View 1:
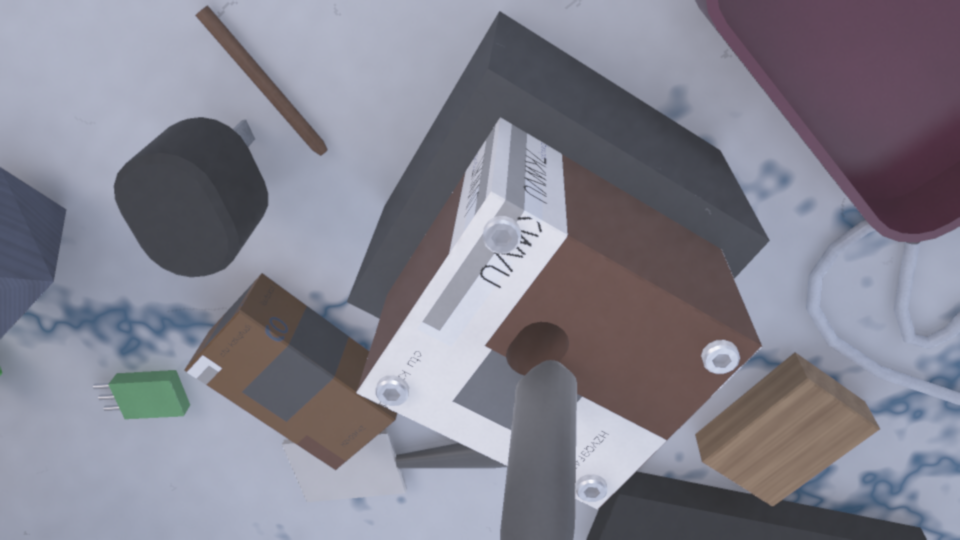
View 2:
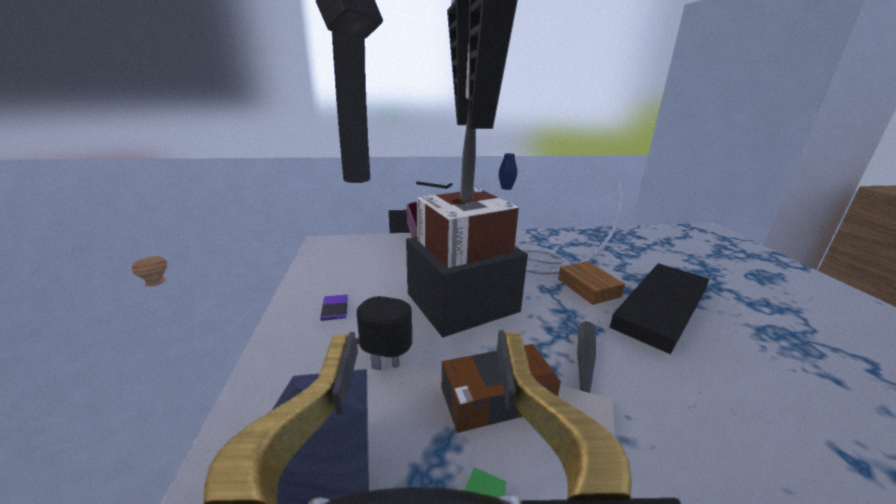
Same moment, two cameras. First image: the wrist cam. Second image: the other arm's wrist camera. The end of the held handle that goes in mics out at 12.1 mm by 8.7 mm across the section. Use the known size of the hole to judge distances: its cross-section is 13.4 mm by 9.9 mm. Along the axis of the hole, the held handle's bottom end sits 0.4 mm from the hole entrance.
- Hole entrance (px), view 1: (537, 349)
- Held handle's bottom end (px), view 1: (546, 373)
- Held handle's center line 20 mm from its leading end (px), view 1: (541, 452)
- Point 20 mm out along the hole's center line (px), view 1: (537, 423)
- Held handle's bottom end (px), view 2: (466, 201)
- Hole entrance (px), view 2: (458, 201)
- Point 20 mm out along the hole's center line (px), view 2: (459, 175)
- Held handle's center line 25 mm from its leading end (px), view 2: (468, 169)
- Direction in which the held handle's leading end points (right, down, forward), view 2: [-0.04, 0.88, 0.47]
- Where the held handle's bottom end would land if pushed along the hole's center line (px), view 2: (466, 202)
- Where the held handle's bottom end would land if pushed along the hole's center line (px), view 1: (546, 371)

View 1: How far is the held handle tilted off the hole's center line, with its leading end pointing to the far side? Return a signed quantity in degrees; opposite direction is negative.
-3

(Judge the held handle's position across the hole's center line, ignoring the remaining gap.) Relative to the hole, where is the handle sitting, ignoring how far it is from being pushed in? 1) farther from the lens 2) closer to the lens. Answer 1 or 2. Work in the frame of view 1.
1

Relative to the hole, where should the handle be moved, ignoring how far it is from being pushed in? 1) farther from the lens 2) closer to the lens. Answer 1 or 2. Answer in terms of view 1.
2

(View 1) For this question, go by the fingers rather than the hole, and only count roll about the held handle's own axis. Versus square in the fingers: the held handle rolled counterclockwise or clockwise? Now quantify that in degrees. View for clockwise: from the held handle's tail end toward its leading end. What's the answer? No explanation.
0 degrees

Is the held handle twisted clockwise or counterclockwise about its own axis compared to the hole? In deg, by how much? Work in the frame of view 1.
17 degrees clockwise

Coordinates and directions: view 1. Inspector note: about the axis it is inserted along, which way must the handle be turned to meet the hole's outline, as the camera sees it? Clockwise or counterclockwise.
counterclockwise

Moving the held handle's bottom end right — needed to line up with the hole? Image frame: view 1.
No

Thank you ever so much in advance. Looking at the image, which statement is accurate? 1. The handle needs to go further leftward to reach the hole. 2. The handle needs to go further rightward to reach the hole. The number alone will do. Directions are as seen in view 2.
1

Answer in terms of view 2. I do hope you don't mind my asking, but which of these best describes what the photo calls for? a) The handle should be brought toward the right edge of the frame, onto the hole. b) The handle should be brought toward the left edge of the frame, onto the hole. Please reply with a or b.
b

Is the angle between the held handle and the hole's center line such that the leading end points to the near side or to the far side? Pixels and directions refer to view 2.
Far side
